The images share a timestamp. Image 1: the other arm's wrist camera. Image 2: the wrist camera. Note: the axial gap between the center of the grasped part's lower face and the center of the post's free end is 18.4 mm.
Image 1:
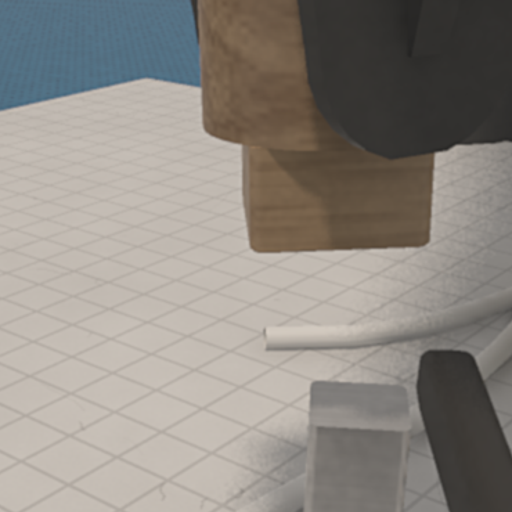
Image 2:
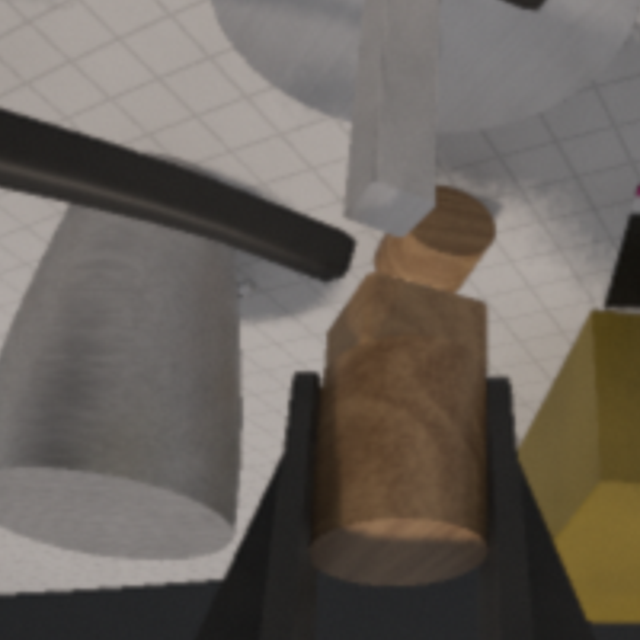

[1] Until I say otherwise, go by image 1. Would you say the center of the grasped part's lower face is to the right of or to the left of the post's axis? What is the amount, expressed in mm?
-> 3.9 mm left
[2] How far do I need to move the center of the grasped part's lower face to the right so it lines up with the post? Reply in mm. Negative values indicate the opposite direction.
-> 3.9
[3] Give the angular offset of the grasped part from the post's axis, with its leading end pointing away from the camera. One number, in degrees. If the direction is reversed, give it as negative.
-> 1
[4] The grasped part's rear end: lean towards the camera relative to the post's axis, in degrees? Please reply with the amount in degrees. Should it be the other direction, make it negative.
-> 1
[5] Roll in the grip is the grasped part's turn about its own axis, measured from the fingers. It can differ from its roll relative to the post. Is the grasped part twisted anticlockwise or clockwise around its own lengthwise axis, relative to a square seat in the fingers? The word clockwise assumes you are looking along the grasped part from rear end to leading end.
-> Clockwise
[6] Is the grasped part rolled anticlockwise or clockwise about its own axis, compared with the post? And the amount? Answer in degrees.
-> 7 degrees anticlockwise
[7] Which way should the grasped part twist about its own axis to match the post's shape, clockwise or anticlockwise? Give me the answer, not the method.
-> Clockwise
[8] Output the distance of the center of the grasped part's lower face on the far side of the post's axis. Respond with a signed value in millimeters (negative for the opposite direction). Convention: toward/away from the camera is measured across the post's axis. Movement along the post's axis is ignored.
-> 1.1
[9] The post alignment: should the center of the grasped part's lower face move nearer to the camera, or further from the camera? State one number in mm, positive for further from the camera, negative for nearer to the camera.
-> -1.1
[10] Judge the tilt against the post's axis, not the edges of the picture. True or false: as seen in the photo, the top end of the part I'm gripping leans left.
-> True
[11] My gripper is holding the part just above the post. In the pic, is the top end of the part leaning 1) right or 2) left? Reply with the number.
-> 2
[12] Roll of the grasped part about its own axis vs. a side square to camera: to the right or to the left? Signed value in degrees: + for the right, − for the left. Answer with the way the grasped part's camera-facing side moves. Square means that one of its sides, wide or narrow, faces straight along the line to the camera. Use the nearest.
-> 7
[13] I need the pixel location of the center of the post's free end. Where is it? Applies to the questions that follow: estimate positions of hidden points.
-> [359, 404]
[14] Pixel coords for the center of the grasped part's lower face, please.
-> [330, 221]
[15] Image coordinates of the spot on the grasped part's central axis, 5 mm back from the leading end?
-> [331, 169]
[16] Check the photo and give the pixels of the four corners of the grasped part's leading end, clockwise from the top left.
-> [242, 198], [400, 192], [432, 248], [250, 255]
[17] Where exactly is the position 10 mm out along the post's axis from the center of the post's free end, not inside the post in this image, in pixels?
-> [366, 311]
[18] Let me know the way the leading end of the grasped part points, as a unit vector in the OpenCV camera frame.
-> [0.04, 0.90, 0.43]
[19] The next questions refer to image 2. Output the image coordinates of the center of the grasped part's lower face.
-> [405, 317]
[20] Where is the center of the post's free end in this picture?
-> [388, 210]
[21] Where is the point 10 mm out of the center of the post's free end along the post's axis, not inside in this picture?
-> [384, 271]
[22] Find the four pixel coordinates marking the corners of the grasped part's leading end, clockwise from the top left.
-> [368, 268], [490, 301], [436, 360], [324, 333]
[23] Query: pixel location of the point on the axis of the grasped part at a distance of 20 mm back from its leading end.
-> [399, 464]
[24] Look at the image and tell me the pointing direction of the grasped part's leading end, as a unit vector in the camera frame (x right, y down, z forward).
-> [0.02, -0.86, 0.51]
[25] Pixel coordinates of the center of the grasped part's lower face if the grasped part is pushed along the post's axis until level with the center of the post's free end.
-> [410, 199]
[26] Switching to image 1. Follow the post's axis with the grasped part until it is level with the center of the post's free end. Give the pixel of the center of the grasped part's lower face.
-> [320, 396]
